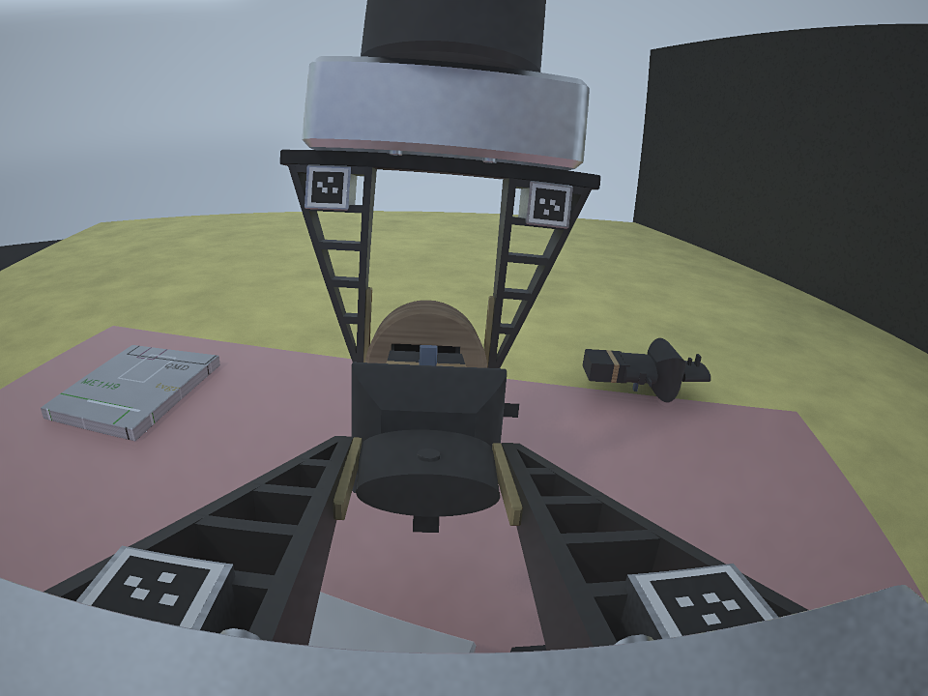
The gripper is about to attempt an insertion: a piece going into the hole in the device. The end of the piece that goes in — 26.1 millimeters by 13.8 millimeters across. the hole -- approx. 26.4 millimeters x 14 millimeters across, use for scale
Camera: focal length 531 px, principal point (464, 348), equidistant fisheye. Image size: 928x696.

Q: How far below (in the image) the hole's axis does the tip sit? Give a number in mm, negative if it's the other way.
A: 0.0
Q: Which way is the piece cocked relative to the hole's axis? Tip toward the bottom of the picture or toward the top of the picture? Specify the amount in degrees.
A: 0 degrees
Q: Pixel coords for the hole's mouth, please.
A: (425, 362)
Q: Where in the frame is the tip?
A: (425, 369)
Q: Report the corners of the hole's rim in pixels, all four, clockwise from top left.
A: (391, 343), (460, 346), (458, 381), (390, 378)
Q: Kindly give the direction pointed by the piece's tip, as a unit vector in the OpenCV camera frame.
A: [-0.08, -0.23, 0.97]
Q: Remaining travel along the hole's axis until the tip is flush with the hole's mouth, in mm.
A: Hard to tell when looking along the axis: roughly 0 to 19 mm. A look from the side would help.
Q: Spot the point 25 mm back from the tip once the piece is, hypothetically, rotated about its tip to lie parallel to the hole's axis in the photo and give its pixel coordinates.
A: (425, 390)
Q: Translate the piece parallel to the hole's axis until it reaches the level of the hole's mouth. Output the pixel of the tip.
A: (425, 362)
